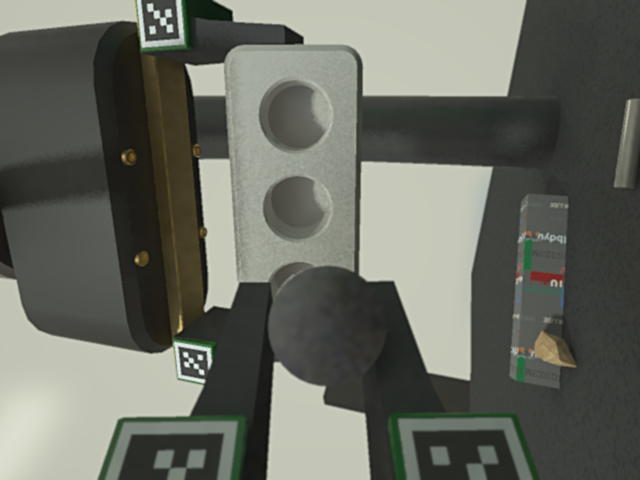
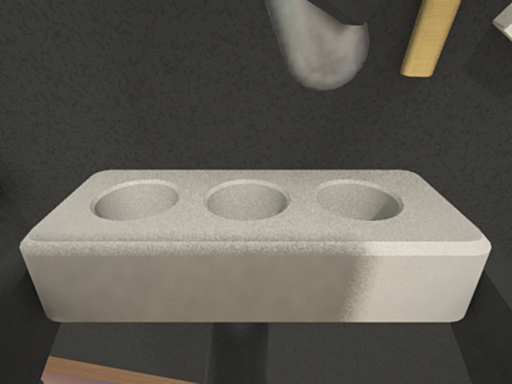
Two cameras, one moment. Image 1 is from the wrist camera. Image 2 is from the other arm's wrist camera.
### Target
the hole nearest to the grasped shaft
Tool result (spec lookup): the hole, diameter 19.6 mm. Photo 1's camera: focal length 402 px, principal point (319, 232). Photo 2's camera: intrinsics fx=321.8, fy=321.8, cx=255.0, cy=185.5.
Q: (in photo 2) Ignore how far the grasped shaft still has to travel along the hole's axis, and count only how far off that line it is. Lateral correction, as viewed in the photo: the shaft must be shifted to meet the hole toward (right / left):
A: Right

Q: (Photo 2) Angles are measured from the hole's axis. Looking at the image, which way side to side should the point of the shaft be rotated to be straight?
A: Left

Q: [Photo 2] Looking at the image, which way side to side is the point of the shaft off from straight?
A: Right

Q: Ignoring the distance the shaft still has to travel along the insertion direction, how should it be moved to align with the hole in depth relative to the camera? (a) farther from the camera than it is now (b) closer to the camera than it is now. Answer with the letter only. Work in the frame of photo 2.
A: b

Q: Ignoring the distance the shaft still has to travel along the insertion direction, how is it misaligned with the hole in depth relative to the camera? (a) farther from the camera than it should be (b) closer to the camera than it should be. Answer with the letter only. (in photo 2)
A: a
